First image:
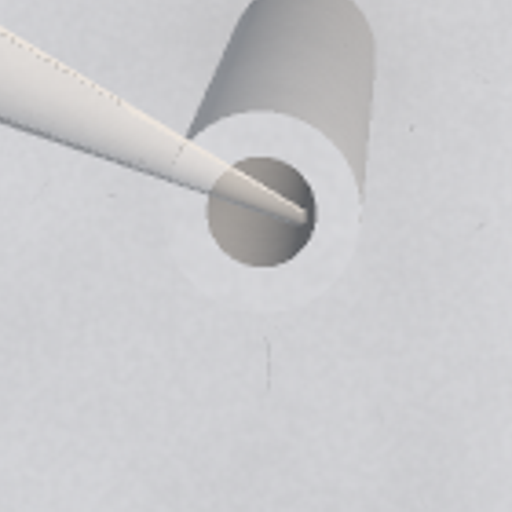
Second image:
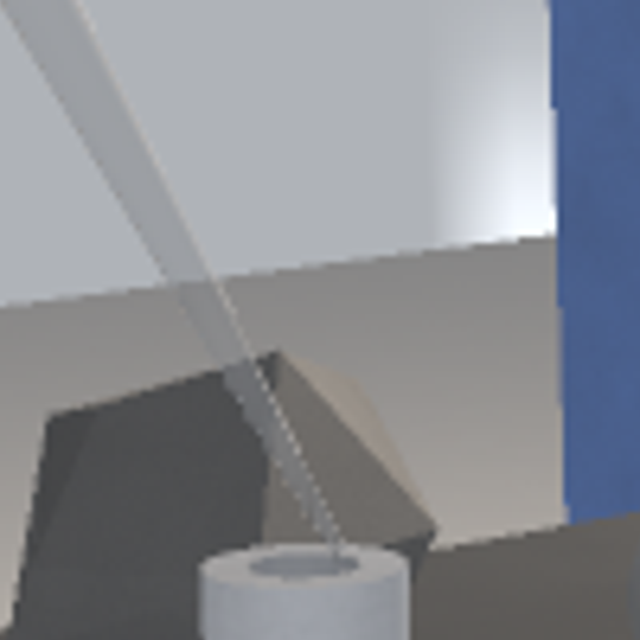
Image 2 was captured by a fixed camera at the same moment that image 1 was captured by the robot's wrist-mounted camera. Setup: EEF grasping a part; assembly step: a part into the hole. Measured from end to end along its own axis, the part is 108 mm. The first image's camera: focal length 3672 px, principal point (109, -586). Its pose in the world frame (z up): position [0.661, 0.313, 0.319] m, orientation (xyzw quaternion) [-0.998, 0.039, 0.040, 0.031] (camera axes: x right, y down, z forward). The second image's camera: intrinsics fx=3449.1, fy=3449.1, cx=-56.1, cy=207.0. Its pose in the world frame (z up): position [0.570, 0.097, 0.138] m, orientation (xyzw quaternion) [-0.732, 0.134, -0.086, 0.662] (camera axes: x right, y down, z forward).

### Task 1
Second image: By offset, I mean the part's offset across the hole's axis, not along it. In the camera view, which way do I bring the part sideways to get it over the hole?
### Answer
To the left

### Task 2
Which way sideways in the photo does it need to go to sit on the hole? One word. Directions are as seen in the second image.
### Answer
left

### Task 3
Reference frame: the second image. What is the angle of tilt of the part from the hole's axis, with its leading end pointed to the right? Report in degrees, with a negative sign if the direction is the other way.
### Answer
26.3

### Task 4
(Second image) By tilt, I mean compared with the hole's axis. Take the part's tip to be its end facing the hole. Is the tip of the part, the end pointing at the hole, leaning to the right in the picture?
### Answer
Yes

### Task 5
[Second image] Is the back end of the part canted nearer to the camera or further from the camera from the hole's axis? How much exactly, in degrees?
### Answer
11.3 degrees further

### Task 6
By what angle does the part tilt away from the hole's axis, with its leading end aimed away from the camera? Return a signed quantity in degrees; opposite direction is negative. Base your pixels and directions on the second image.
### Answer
-11.3

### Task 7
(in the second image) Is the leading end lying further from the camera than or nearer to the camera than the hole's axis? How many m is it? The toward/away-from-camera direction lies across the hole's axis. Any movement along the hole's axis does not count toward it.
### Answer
0.001 m further
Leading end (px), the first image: (298, 217)
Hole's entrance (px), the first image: (261, 212)
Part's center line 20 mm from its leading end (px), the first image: (159, 151)
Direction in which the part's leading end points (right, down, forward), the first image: [0.43, 0.36, 0.83]
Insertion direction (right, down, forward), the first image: [0.08, 0.06, 0.99]
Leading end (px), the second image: (340, 555)
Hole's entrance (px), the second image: (303, 565)
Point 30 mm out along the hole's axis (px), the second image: (282, 52)
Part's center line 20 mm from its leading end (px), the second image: (177, 255)
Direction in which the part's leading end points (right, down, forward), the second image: [0.47, 0.88, -0.13]
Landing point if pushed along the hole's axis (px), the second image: (341, 562)
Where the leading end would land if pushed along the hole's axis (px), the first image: (298, 215)
